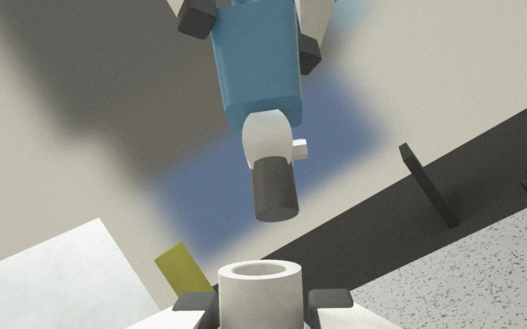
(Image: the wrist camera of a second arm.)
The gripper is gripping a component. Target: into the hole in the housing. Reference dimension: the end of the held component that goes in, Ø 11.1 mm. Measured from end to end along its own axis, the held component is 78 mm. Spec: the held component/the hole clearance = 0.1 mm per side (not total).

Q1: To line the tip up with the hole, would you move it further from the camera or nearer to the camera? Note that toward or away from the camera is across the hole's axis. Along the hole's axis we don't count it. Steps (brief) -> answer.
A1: Tip at [277, 215], hole at [259, 268]
Gap along the axis ≈ 9.7 mm
Pushed straight in, it lands at [278, 254]
Its miss has a component of 12.9 px further from the camera
Scale that way ≈ 0.92 px/mm
Offset = 12.9 / 0.92 = 14.0 mm
Answer: nearer

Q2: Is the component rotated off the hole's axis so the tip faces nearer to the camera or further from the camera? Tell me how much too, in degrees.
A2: nearer, 23 degrees

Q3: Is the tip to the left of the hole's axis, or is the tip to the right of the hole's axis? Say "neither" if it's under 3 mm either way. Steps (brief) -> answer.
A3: Tip at [277, 215], hole at [259, 268]
Gap along the axis ≈ 9.7 mm
Pushed straight in, it lands at [278, 254]
Its miss has a component of 19.6 px to the right
Scale that way ≈ 4.41 px/mm
Offset = 19.6 / 4.41 = 4.4 mm
Answer: right

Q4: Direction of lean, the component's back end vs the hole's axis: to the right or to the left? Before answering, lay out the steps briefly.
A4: Tip at [277, 215]
50 mm back along its center line: [258, 62]
If it were straight, that would be at [268, 19]
The difference has a component of 11.4 px to the left
At about 3.53 px/mm, that's 11.4 / 3.53 = 3.2 mm
Its back end leans asin(3.2 / 50) = 4° that way, so its tip points to the right
Answer: left
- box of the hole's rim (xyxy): [232, 262, 287, 275]
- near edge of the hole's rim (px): [259, 275]
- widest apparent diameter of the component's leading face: 43 px
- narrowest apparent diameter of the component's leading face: 14 px
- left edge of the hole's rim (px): [232, 269]
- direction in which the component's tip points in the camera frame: [0.10, 0.89, -0.45]
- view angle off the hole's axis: 77 degrees
